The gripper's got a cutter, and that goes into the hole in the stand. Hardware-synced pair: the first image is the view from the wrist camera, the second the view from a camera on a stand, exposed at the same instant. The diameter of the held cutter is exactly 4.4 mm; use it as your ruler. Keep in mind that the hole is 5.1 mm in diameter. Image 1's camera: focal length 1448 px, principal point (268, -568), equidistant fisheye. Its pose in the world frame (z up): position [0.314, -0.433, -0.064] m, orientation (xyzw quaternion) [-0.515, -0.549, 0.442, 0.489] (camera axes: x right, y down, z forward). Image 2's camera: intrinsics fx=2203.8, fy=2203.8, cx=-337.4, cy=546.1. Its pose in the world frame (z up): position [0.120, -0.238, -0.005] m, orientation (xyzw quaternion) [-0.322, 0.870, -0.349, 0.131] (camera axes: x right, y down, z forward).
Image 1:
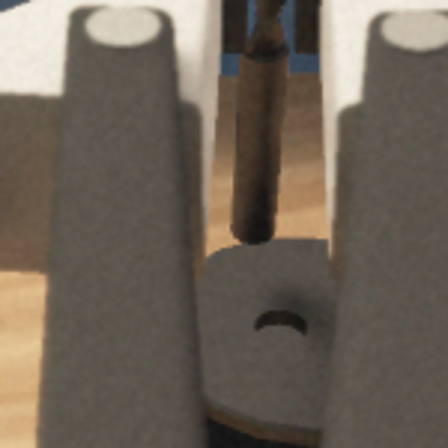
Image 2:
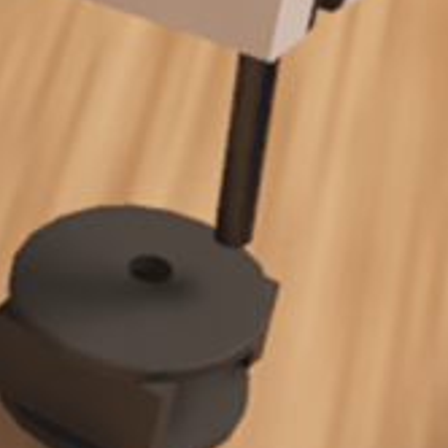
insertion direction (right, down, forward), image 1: [-0.08, 0.99, 0.13]
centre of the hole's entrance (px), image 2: (150, 268)
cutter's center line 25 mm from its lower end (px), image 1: (265, 37)
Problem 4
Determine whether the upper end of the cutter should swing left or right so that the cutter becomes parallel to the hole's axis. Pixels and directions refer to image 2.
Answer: right
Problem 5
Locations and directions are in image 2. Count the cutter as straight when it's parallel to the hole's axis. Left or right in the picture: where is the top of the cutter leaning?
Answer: Left
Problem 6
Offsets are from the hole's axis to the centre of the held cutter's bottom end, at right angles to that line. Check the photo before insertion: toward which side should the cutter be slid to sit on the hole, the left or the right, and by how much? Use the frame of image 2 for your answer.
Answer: The left, 8.1 mm
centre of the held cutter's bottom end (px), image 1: (252, 232)
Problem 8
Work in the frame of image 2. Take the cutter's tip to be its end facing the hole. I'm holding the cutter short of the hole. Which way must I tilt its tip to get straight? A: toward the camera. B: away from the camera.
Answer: B
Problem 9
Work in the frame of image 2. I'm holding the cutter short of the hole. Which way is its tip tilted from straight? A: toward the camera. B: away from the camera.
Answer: A
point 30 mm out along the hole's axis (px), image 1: (310, 80)
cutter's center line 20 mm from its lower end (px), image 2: (255, 80)
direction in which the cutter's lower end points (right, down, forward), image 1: [-0.05, 0.97, 0.22]
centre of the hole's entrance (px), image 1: (281, 327)
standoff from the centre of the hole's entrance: 0.61 cm
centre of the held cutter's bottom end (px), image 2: (232, 240)
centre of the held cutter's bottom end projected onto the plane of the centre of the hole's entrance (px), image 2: (222, 282)
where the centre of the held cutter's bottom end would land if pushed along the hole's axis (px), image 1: (248, 277)
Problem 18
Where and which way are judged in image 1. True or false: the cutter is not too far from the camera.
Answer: False
